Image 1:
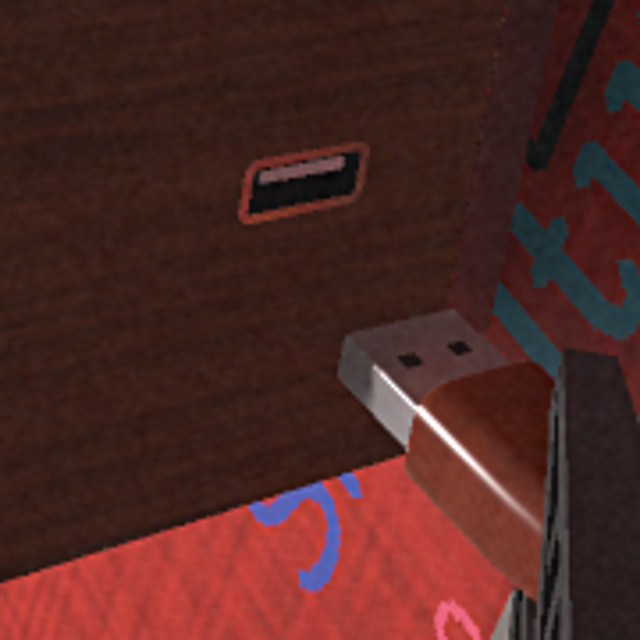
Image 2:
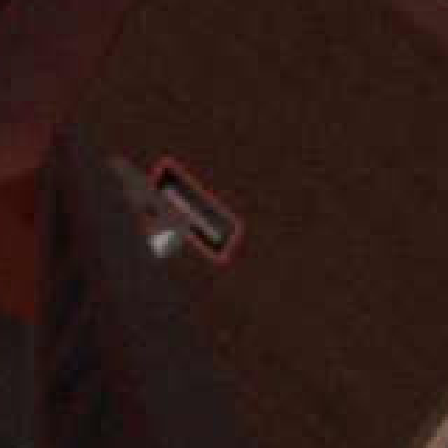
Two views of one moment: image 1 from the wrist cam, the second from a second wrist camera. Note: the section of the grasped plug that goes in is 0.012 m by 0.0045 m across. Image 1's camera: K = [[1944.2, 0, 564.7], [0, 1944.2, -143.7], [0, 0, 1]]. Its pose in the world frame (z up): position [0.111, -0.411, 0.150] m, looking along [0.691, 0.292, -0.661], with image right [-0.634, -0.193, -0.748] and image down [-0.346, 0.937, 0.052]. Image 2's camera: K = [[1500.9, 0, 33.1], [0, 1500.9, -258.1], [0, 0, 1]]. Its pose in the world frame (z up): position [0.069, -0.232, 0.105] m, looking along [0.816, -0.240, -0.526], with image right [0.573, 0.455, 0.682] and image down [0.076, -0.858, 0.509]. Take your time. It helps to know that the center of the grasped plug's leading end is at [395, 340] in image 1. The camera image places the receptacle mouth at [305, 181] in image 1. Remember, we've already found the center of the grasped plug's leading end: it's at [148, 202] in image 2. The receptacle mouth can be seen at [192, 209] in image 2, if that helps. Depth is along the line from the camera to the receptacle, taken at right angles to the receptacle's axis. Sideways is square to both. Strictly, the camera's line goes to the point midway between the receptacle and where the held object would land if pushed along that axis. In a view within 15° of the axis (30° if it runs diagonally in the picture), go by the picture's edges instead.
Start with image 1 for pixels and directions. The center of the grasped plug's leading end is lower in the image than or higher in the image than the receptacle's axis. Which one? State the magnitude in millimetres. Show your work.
Tip at [395, 340], receptacle at [305, 181]
Gap along the axis ≈ 18.6 mm
Pushed straight in, it lands at [285, 241]
Its miss has a component of 58.1 px toward the bottom of the picture
Scale that way ≈ 10.62 px/mm
Offset = 58.1 / 10.62 = 5.5 mm
Final answer: lower, 5.5 mm
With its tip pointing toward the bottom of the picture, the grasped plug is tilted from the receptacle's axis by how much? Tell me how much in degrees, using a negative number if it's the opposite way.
-2
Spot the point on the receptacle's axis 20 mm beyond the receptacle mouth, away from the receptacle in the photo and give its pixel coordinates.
[426, 285]
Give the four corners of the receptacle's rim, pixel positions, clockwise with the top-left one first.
[254, 169], [361, 149], [353, 193], [246, 215]
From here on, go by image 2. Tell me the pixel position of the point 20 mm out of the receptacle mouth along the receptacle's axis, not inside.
[110, 239]
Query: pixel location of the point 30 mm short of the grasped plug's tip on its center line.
[8, 253]
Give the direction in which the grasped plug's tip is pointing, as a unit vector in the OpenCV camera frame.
[0.54, 0.08, 0.83]
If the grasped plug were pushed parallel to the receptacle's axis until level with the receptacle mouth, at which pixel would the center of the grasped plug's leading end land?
[222, 177]
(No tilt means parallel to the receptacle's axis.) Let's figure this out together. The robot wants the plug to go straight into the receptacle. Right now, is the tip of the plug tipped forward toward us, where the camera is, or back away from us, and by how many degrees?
Back away from us, 2 degrees.
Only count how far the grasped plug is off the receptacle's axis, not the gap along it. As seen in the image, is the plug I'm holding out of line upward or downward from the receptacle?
upward
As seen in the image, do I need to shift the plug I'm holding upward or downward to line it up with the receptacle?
downward
